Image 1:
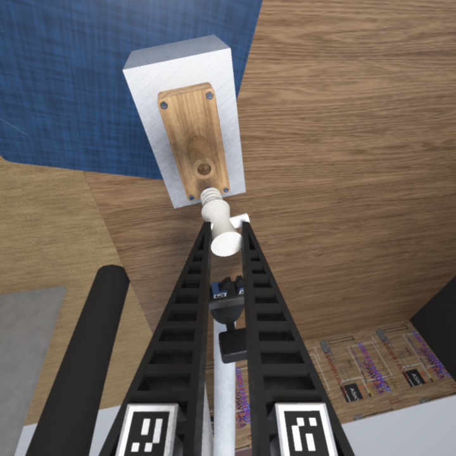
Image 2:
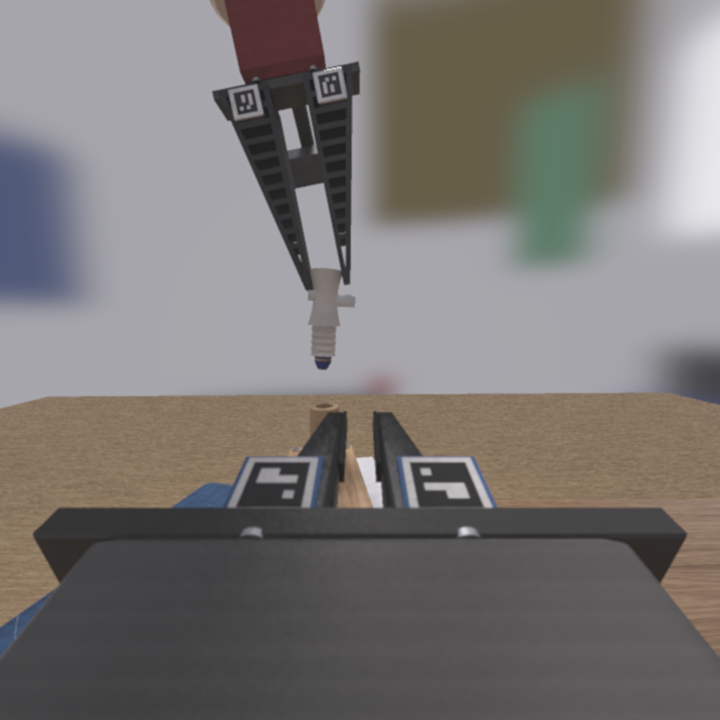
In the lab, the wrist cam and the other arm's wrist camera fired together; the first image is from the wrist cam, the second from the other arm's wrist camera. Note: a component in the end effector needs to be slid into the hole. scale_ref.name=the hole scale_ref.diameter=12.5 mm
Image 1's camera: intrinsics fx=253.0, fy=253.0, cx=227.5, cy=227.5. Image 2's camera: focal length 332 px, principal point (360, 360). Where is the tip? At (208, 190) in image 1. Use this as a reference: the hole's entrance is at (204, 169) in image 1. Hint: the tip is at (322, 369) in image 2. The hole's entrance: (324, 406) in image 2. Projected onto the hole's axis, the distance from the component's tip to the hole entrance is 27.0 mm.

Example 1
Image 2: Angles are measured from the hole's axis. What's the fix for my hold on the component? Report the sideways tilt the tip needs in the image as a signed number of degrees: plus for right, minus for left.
3°

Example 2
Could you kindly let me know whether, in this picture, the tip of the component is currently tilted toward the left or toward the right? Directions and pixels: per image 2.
The tip is tilted toward the left.

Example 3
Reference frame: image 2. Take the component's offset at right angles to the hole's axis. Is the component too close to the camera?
Yes.

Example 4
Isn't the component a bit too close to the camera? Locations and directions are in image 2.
Yes
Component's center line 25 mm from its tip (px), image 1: (214, 207)
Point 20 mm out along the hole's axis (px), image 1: (207, 181)
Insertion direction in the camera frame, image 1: [-0.19, -0.67, 0.71]
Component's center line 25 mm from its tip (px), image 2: (324, 332)
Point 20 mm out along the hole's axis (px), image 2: (323, 378)
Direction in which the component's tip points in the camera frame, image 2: [-0.05, 0.99, 0.10]
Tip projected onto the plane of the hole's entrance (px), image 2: (323, 407)
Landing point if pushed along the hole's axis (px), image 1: (204, 173)

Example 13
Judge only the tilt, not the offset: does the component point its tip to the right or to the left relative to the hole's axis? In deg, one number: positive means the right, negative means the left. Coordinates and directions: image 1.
-3

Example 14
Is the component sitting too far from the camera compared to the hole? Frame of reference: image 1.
Yes

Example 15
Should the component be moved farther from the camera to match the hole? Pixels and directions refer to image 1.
No
